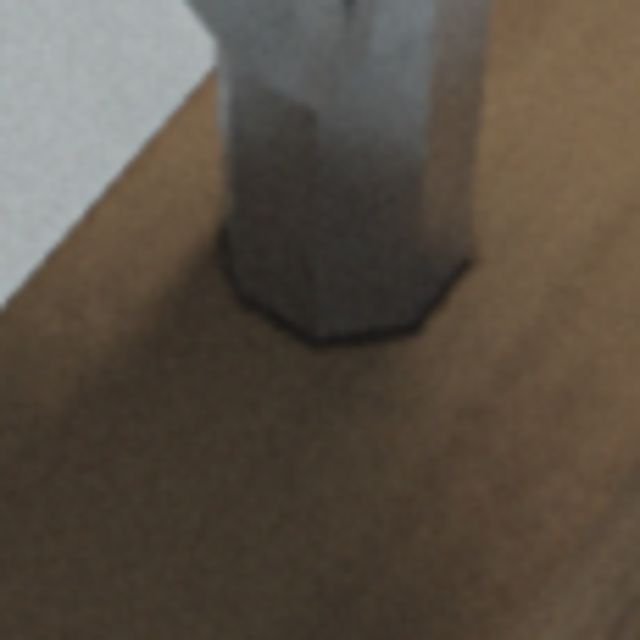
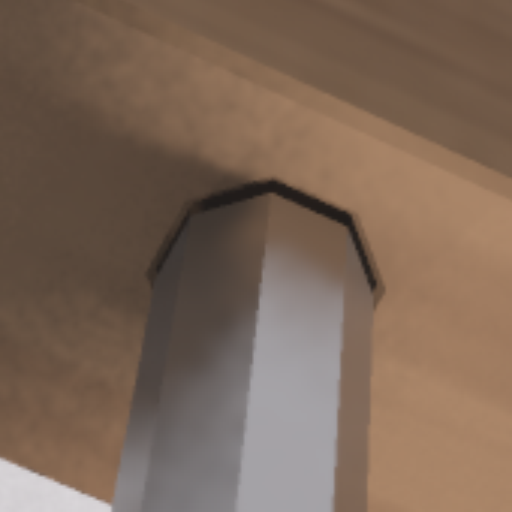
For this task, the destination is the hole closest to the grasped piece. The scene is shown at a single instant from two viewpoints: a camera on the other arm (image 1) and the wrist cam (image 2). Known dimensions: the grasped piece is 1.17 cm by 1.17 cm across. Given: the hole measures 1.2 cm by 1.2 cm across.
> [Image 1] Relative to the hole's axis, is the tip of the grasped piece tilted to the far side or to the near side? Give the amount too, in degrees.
0°

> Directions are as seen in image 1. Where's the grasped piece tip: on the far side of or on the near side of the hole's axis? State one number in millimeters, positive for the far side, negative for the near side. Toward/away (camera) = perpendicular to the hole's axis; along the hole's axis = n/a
-0.1

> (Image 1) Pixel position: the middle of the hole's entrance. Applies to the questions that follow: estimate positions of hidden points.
(345, 236)

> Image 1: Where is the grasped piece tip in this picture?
(345, 235)

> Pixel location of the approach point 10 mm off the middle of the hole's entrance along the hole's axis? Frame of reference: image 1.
(346, 130)

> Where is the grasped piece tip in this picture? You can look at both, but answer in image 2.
(264, 283)

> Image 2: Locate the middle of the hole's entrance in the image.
(266, 281)

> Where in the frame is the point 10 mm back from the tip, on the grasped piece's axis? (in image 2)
(253, 387)

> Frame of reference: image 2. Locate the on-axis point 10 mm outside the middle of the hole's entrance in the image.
(254, 385)

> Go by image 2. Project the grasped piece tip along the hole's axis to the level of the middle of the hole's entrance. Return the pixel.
(265, 281)

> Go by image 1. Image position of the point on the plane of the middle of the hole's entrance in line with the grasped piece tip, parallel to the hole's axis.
(345, 237)
